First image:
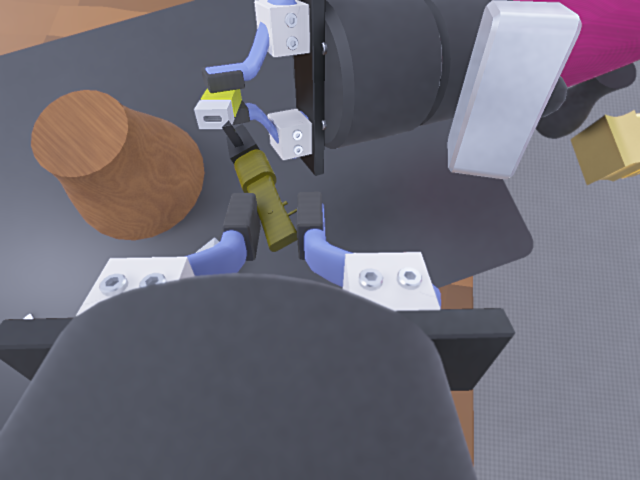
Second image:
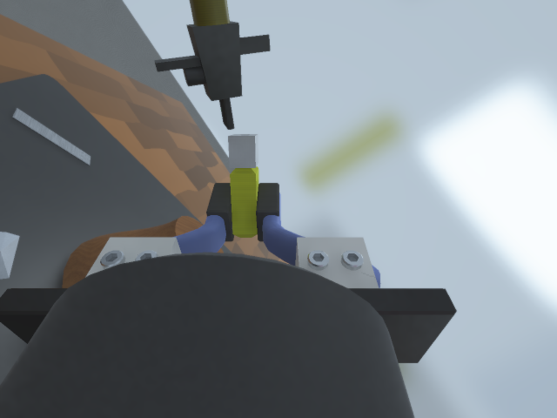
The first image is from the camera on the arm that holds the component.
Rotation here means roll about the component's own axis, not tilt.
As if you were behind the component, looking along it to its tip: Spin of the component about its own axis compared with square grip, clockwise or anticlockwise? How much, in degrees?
20° anticlockwise
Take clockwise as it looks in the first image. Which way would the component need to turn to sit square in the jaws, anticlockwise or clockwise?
Clockwise
